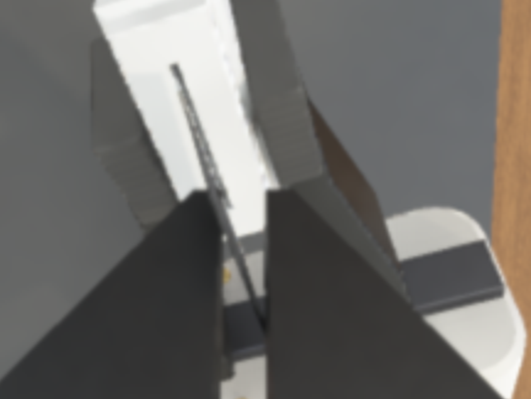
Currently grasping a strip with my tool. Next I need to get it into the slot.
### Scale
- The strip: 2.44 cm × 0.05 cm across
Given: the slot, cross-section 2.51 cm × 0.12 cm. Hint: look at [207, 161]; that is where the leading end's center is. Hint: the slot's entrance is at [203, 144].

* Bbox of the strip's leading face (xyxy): [175, 82, 234, 228]
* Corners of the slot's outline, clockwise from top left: [168, 66], [177, 63], [233, 209], [225, 211]
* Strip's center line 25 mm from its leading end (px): [241, 269]
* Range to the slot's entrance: 9.2 cm
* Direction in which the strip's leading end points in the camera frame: [-0.19, -0.57, 0.80]
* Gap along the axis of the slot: 3.8 mm
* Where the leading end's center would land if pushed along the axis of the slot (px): [206, 145]
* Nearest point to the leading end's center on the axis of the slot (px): [205, 160]
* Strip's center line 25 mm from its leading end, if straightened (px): [218, 296]
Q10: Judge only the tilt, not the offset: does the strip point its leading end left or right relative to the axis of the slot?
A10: Left
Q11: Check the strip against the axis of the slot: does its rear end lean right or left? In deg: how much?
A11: Right, 6°
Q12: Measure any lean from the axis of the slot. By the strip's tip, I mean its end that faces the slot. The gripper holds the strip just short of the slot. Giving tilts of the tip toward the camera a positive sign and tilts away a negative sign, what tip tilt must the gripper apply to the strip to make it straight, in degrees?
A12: +8°
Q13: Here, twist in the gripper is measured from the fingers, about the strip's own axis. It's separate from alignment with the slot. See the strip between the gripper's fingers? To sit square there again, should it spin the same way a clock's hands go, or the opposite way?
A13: It should spin the same way as a clock's hands, by 17°.
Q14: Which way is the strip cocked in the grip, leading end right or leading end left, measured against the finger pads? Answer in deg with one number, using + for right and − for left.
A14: -11
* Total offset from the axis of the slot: 0.4 mm
